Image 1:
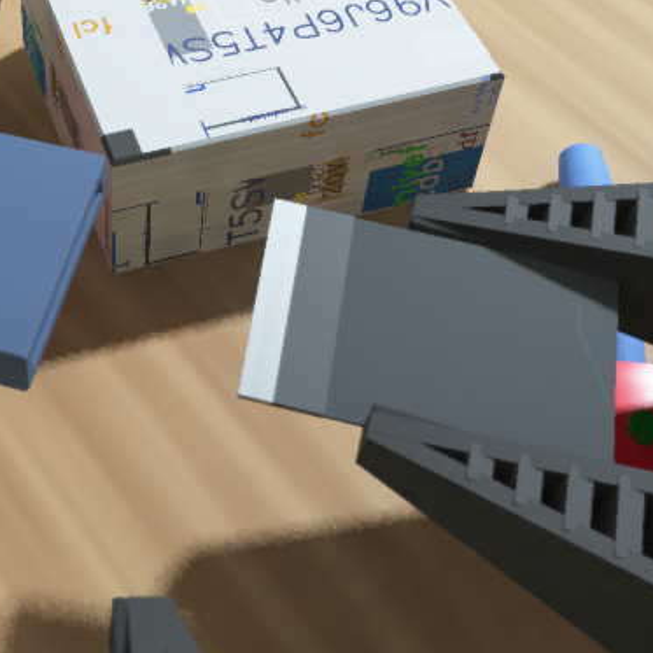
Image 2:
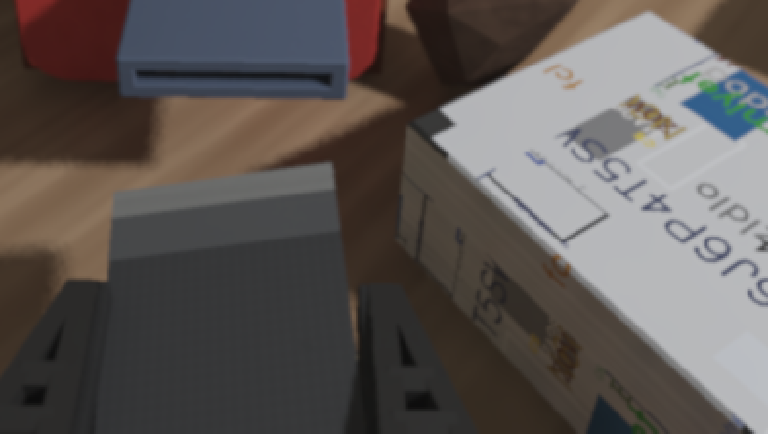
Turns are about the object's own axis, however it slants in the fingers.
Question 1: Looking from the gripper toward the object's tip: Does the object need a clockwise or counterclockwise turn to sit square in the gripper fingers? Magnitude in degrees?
Clockwise, 8 deg
